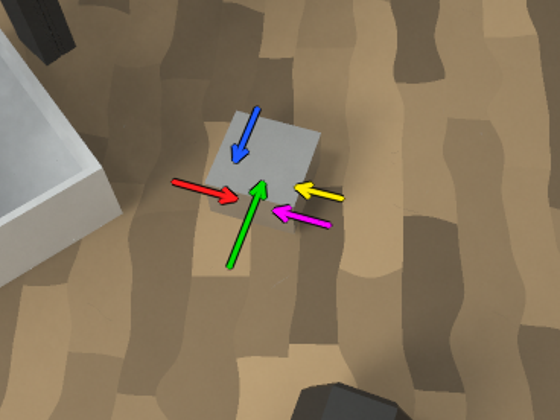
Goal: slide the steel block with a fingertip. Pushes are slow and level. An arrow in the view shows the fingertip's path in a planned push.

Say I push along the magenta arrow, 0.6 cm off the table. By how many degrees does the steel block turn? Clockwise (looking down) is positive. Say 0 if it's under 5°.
31
